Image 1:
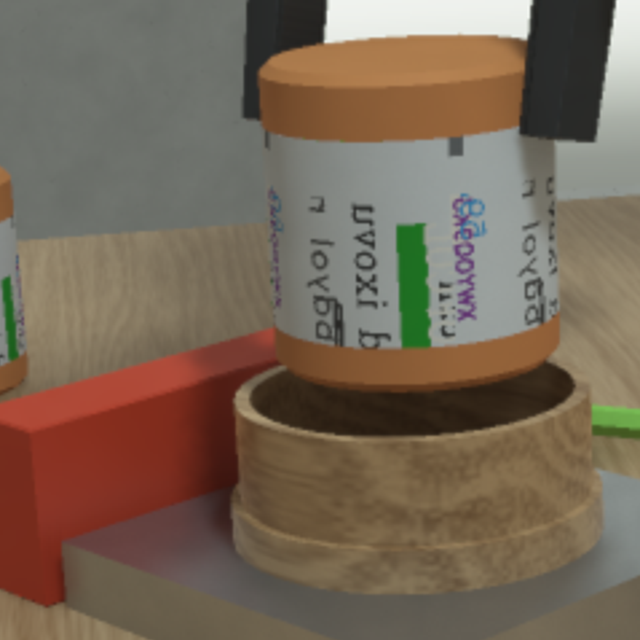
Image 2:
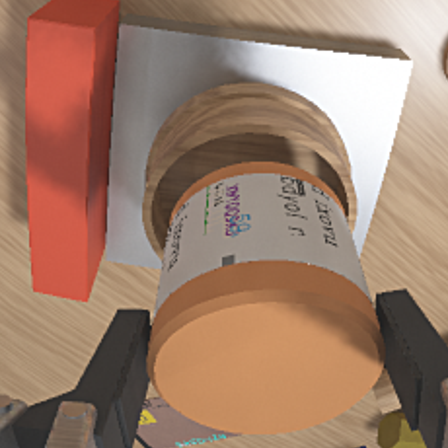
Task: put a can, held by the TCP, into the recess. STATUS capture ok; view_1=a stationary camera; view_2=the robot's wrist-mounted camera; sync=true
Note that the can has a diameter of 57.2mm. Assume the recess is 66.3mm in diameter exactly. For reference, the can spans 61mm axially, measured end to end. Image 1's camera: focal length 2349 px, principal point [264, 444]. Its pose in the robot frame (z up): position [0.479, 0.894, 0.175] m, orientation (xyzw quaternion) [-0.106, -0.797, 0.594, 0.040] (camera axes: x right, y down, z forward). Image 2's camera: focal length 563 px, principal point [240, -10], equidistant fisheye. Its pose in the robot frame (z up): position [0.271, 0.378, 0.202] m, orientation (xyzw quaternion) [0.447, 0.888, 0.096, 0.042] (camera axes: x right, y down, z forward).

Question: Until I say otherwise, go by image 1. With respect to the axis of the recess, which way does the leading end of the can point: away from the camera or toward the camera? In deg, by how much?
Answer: 0°

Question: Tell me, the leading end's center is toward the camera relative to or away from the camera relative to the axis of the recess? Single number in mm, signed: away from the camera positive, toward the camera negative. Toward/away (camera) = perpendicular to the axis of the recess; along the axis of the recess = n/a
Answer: -1.7

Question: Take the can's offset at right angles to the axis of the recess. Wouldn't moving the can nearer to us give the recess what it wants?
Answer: No

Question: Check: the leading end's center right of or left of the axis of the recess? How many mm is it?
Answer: Right, 1.5 mm
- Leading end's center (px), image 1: [417, 355]
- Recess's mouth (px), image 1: [411, 389]
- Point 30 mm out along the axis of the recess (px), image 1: [404, 244]
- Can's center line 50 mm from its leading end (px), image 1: [406, 107]
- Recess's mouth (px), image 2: [250, 219]
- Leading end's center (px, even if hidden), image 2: [257, 233]
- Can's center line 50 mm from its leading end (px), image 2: [265, 346]
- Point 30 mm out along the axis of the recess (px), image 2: [253, 277]
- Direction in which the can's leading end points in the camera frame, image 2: [-0.01, -0.21, 0.98]
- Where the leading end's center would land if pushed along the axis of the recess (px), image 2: [257, 220]
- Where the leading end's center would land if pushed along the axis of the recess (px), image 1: [419, 391]
